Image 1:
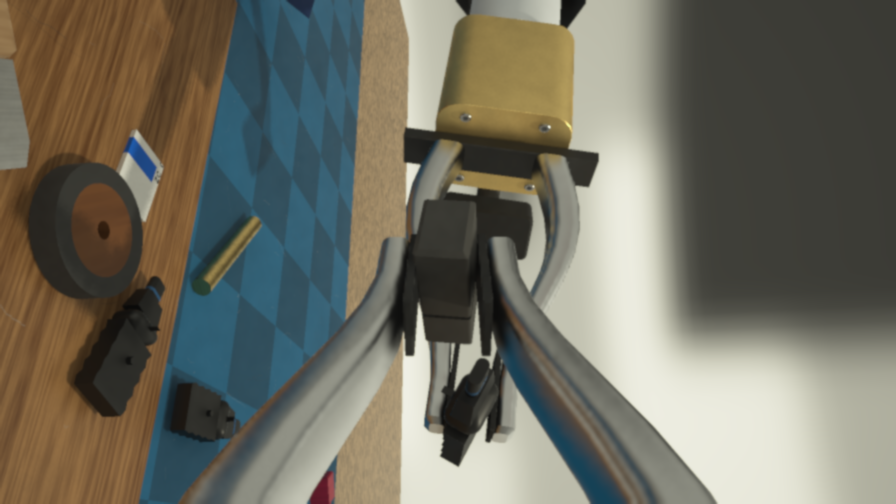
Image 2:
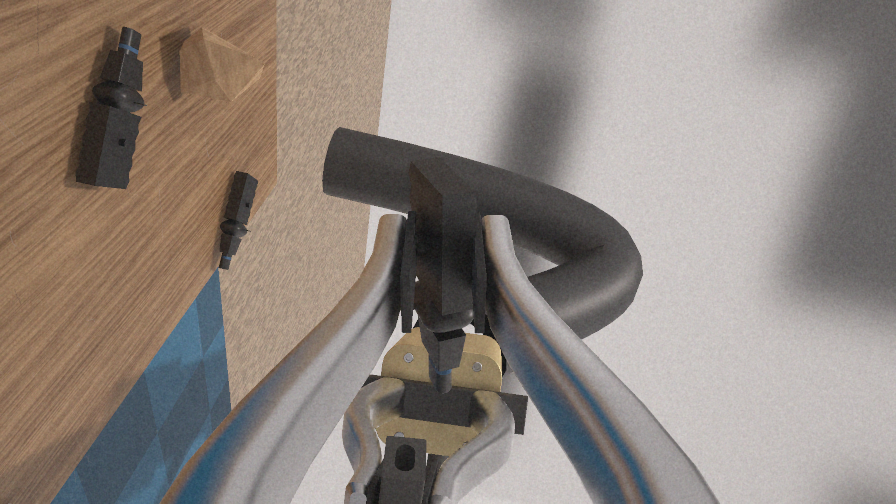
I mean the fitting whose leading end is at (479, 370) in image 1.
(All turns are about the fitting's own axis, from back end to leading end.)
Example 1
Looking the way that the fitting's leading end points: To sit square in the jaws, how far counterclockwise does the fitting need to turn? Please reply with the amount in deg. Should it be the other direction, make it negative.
-21

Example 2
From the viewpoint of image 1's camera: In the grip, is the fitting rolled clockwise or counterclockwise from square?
clockwise
